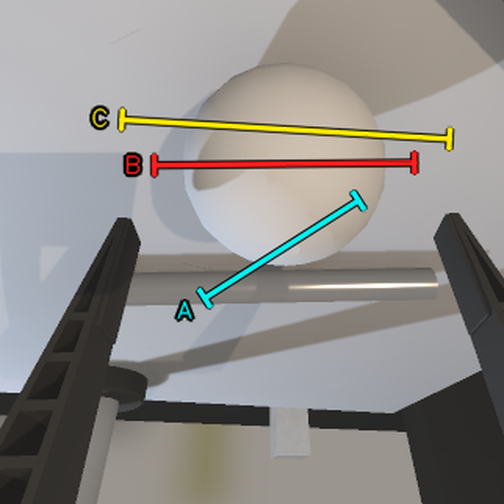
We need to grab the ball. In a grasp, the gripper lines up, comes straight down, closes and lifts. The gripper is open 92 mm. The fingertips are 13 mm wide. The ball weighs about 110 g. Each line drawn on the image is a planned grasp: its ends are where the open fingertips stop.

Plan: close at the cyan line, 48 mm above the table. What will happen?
A finger hits the ball on the way in.
